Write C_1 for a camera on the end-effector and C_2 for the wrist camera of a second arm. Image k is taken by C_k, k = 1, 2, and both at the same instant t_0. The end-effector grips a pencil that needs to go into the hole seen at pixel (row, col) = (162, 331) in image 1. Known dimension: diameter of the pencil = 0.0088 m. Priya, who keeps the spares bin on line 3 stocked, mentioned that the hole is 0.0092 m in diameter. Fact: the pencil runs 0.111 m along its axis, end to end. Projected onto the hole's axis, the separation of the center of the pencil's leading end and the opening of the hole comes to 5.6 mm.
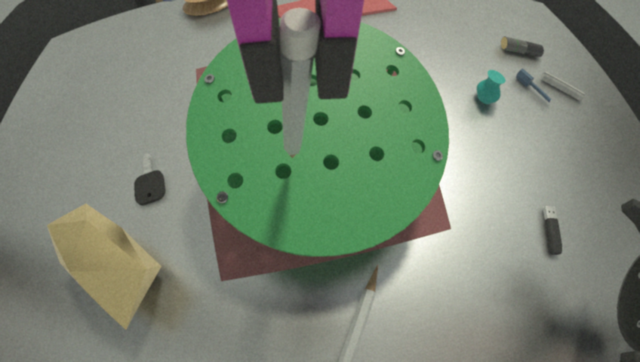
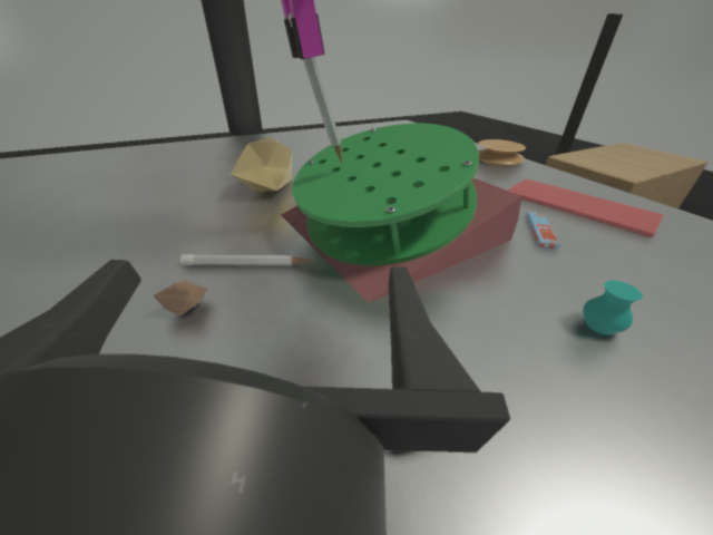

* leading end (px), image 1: (292, 157)
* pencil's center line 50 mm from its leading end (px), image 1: (293, 122)
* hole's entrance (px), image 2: (351, 178)
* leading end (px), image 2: (342, 163)
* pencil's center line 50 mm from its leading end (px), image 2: (324, 106)
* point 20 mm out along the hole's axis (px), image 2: (346, 157)
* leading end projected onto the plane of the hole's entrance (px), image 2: (343, 169)
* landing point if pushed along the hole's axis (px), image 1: (292, 160)
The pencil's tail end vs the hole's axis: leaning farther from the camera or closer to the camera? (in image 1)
closer
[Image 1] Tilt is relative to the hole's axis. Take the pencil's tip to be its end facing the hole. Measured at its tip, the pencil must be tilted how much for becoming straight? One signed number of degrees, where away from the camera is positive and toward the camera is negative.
-2°
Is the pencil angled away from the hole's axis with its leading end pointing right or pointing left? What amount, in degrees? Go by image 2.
right, 2 degrees
